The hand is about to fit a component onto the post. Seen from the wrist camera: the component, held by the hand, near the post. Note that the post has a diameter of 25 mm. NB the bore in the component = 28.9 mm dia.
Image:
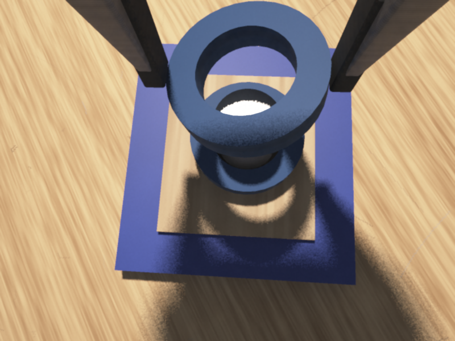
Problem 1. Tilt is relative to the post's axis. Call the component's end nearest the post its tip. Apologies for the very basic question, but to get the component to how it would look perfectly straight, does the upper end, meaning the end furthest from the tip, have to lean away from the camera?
No
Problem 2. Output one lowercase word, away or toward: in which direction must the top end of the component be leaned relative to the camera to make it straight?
toward
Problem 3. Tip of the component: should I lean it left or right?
Left.
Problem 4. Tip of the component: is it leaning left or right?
Right.
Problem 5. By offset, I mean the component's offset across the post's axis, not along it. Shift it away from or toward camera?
Toward
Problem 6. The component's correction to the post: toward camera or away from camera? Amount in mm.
Toward camera, 4.6 mm.
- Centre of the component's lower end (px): [249, 86]
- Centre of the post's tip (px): [247, 120]
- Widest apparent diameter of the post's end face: 70 px
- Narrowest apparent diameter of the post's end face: 66 px
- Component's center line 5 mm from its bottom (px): [246, 77]
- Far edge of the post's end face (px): [249, 88]
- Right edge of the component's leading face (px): [328, 82]
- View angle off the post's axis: 20°
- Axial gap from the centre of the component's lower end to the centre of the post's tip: 18.1 mm
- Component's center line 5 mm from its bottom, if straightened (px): [249, 78]
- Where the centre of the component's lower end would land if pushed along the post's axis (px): [247, 108]
